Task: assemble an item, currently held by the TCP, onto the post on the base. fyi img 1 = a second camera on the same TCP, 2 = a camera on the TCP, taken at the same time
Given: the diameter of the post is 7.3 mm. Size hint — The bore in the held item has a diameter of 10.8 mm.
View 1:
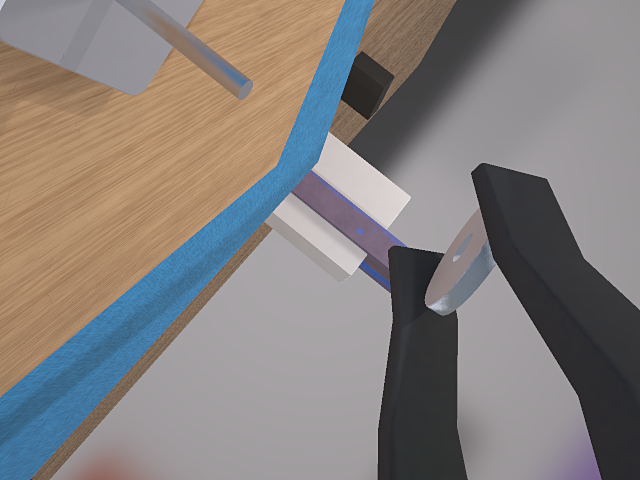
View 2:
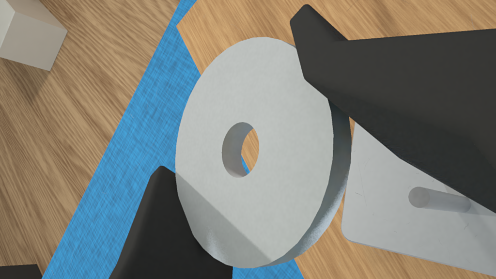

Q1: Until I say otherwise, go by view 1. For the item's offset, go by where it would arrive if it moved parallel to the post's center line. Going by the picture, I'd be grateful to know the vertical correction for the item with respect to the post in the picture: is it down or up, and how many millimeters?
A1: Down, 4 mm
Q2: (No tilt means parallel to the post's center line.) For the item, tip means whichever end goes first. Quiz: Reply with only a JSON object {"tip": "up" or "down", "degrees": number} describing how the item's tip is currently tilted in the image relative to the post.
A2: {"tip": "down", "degrees": 7}
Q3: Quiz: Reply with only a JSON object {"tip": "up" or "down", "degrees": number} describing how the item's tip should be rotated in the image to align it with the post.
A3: {"tip": "up", "degrees": 7}
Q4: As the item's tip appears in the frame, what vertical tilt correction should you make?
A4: Tip tilted up
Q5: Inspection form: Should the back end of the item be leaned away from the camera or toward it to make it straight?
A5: The back end should be leaned 3° away from the camera.
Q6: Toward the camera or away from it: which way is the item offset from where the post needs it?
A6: Away
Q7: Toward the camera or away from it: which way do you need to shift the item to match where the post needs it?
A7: Toward
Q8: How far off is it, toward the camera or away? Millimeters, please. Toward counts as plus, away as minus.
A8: -4 mm
